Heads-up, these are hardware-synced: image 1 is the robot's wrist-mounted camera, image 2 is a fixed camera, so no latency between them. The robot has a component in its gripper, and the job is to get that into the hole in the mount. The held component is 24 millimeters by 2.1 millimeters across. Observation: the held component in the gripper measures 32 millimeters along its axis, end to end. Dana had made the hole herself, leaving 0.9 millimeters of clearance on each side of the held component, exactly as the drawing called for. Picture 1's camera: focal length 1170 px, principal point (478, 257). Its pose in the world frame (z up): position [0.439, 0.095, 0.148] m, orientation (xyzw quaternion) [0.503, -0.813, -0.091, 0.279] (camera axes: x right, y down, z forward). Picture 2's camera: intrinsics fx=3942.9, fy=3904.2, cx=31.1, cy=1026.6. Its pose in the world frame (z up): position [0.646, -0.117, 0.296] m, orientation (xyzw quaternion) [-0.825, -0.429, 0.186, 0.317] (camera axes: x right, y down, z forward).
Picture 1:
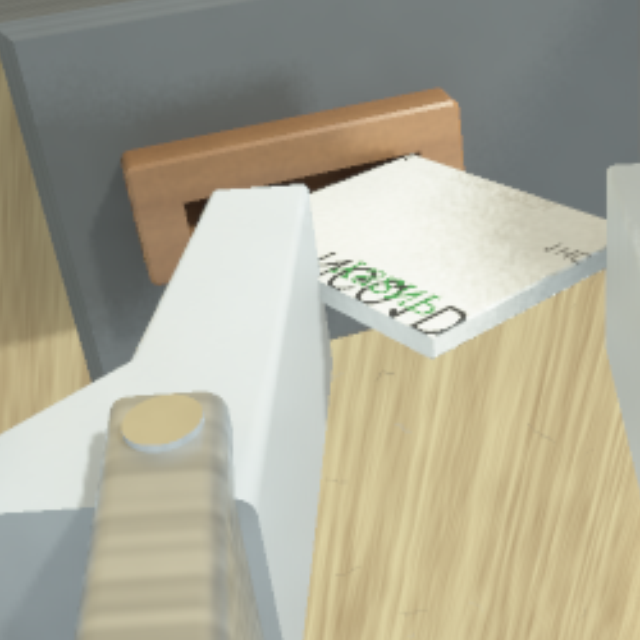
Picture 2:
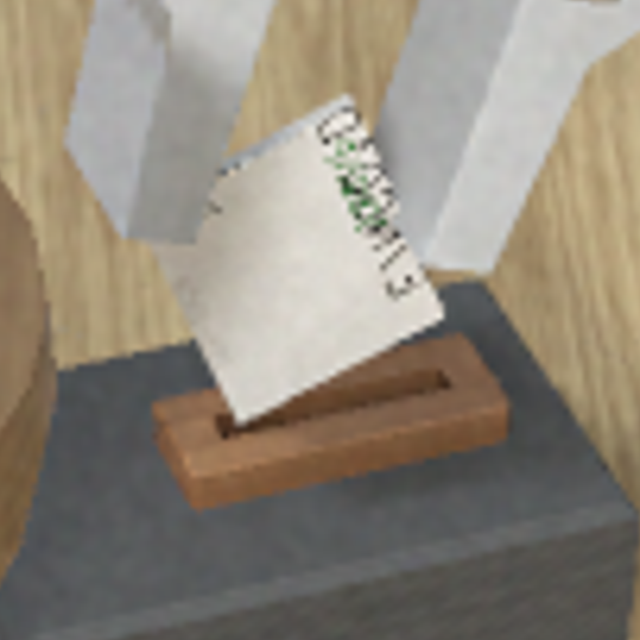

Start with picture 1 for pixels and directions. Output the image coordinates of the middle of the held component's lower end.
(320, 199)
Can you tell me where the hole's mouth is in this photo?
(308, 193)
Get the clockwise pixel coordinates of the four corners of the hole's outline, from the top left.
(183, 202), (420, 151), (424, 184), (190, 237)
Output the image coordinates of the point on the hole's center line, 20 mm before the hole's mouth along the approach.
(360, 275)
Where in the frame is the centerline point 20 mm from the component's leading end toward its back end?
(448, 252)
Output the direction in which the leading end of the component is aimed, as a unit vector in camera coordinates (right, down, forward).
[-0.67, -0.27, 0.69]
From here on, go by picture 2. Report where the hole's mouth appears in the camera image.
(331, 401)
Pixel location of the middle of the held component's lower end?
(339, 366)
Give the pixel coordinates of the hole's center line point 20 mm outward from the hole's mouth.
(335, 247)
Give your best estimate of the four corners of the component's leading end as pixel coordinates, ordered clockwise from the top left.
(233, 413), (438, 306), (445, 318), (240, 425)
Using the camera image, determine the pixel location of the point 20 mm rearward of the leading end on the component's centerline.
(279, 238)
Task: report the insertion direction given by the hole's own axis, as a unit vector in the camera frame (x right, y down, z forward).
[0.03, 0.68, 0.73]
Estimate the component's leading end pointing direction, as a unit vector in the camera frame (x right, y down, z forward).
[0.36, 0.52, 0.78]
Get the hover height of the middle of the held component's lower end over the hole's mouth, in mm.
6.2
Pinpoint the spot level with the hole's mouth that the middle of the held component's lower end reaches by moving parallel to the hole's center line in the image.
(337, 412)
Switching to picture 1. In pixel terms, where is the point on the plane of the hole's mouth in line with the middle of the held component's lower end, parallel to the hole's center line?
(306, 176)
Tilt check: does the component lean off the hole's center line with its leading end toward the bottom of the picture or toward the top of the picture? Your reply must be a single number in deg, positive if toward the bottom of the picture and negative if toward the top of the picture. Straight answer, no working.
4
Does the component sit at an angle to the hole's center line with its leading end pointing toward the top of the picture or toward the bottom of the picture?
Down
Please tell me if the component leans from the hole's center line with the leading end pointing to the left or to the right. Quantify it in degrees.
21° left
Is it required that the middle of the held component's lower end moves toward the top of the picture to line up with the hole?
No
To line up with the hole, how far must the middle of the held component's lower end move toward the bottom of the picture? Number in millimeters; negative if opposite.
2.0
